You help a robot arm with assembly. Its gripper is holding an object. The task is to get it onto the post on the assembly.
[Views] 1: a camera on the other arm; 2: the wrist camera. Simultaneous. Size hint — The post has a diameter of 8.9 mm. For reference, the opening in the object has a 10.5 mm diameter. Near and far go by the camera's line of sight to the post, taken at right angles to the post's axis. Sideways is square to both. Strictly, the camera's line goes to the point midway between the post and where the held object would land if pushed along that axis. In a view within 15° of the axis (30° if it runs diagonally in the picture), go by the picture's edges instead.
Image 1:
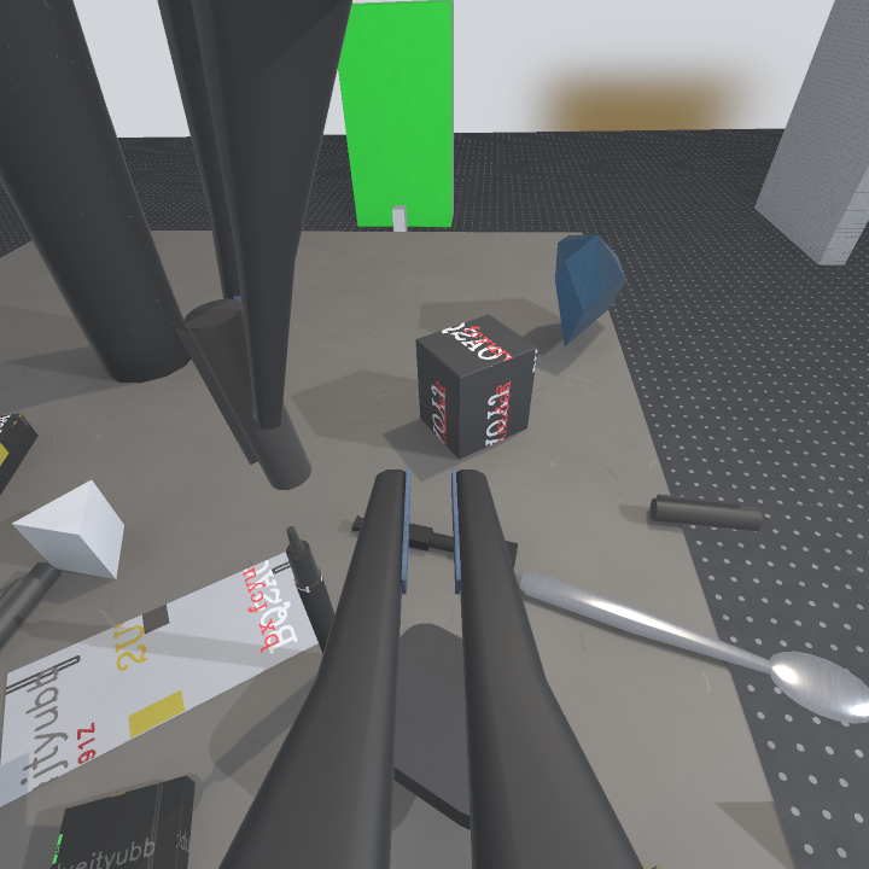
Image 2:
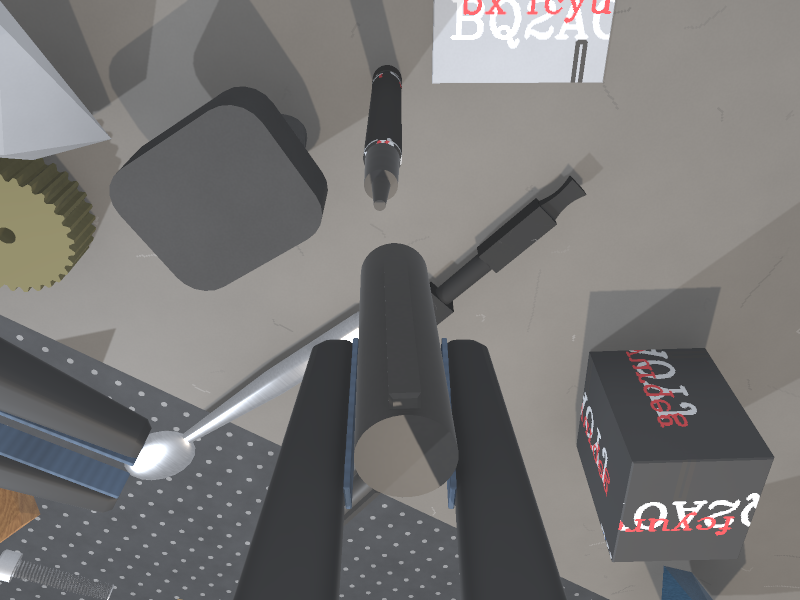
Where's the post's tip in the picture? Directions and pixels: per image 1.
[290, 529]
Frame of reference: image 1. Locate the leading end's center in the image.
[290, 474]
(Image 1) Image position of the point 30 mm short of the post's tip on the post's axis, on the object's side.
[267, 465]
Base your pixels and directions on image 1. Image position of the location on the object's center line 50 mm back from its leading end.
[223, 334]
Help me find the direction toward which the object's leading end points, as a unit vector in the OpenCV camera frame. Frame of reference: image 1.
[0.13, 0.72, 0.68]
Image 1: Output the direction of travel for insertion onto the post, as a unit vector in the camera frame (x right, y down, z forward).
[0.03, 0.74, 0.68]
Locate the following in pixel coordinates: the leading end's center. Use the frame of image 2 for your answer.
[394, 273]
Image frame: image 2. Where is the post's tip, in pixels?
[379, 205]
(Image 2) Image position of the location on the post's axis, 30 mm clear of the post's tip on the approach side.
[375, 273]
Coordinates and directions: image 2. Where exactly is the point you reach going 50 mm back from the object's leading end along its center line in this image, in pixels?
[404, 429]
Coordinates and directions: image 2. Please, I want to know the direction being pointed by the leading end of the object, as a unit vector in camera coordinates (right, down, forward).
[-0.04, -0.46, 0.89]
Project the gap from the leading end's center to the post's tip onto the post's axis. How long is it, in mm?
20.2 mm
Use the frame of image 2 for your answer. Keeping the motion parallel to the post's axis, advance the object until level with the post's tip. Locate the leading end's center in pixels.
[394, 228]
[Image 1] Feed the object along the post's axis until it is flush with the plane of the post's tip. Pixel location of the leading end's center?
[303, 515]
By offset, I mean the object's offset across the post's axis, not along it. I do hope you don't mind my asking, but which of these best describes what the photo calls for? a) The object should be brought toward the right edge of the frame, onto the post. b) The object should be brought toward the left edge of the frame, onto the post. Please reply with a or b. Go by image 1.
b
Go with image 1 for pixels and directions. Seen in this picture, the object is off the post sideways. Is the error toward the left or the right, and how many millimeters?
Toward the right, 5.4 mm
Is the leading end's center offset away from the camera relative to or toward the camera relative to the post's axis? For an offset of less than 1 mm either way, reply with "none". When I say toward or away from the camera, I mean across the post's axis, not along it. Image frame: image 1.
away
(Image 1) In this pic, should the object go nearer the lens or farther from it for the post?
Nearer
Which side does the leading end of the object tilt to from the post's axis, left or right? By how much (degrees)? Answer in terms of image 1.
right, 6 deg
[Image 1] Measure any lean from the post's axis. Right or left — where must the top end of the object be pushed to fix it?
It must be pushed to the right.
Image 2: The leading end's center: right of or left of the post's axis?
right
